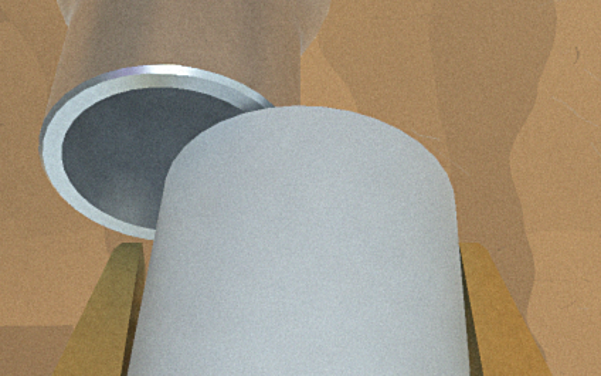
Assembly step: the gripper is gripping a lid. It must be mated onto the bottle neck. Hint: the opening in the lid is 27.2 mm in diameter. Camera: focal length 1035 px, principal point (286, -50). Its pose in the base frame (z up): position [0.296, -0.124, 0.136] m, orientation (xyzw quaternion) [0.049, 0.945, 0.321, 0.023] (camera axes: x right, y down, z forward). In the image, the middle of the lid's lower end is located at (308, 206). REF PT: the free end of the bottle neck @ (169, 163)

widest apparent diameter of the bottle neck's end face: 253 px
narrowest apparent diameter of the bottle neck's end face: 167 px
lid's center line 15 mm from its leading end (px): (301, 338)
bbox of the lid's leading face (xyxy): [164, 104, 453, 292]
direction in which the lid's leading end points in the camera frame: [0.06, -0.60, 0.80]
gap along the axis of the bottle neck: 0.9 mm
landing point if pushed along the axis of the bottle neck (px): (308, 199)

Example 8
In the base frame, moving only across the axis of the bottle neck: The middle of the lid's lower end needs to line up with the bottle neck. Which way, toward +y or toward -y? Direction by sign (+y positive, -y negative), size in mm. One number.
-6.8

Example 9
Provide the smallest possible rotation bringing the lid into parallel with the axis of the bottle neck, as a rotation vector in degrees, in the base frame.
[-1, -3, 0]

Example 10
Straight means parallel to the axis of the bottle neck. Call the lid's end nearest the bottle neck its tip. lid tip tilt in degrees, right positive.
3

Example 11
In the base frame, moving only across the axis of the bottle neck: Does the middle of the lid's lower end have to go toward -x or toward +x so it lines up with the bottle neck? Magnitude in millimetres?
+x, 13.3 mm

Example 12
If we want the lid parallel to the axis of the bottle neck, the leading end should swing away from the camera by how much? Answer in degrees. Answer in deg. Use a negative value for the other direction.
0

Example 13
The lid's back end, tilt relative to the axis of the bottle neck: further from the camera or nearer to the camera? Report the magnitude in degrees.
0 deg

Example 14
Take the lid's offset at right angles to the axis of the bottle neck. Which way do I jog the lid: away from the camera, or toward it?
toward

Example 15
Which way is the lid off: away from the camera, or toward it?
away

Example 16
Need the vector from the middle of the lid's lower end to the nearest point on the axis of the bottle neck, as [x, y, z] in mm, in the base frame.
[13.3, -6.8, 0.0]

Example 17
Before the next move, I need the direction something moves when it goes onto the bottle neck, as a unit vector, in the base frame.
[0.00, 0.00, -1.00]
